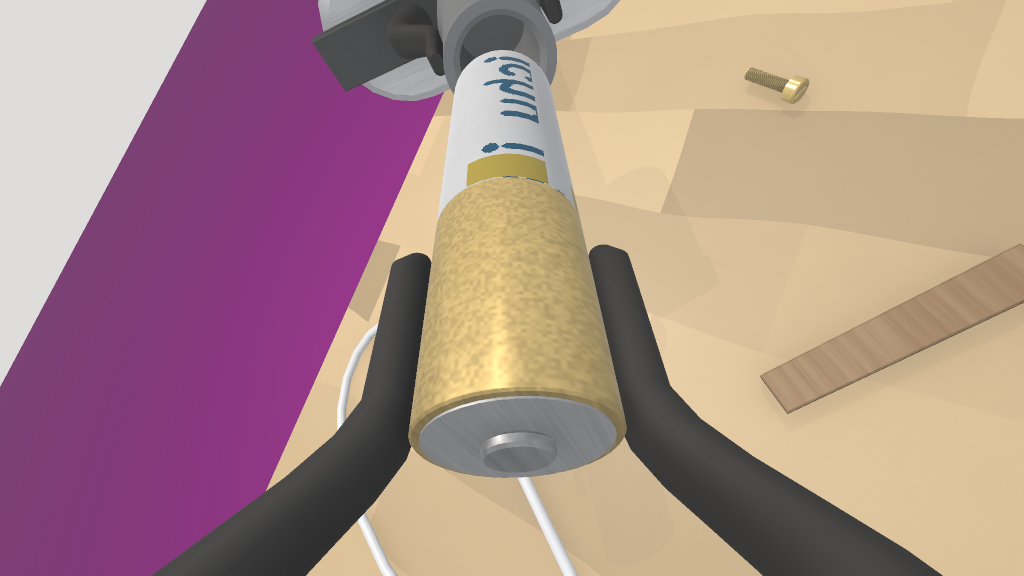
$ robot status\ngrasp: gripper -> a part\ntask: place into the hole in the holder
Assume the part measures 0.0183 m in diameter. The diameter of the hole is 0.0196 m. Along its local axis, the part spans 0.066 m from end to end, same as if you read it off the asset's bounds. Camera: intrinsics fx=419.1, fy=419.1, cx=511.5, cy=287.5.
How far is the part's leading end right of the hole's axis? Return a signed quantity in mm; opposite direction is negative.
-1.5
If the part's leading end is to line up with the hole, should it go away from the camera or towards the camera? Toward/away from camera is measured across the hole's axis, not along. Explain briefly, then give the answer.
Leading end at (503, 102), hole at (500, 63)
Gap along the axis ≈ 28.8 mm
Pushed straight in, it lands at (490, 48)
Its miss has a component of 17.3 px towards the camera
Scale that way ≈ 4.53 px/mm
Offset = 17.3 / 4.53 = 3.8 mm
So: away
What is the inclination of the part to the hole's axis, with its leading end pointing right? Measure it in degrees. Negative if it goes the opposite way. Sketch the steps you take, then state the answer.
Leading end at (503, 102)
50 mm back along its center line: (512, 307)
If it were straight, that would be at (550, 303)
The difference has a component of 37.7 px left
At about 9.22 px/mm, that's 37.7 / 9.22 = 4.1 mm
Its back end leans asin(4.1 / 50) = 5° that way, so its leading end points right
So: 5
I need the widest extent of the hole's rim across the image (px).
88 px
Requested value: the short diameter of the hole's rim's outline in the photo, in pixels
81 px
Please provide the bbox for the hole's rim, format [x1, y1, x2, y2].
[459, 16, 540, 104]
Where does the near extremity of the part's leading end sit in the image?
(489, 50)
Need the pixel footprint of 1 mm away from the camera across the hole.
4.4
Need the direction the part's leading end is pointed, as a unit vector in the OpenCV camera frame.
[-0.03, -0.74, 0.67]
